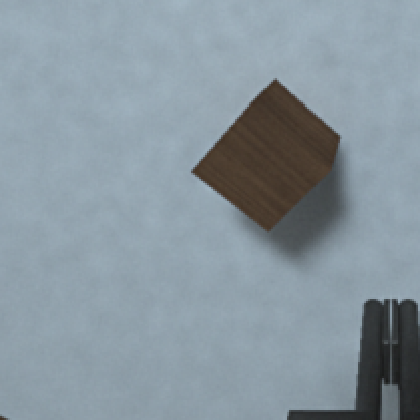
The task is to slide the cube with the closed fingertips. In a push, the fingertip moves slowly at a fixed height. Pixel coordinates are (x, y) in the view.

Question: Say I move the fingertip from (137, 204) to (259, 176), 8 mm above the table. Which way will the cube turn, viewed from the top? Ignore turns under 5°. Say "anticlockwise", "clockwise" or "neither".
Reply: anticlockwise

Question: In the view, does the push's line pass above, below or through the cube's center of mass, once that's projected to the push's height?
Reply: Below it

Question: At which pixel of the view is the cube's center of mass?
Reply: (271, 152)

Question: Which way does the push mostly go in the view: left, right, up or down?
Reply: right
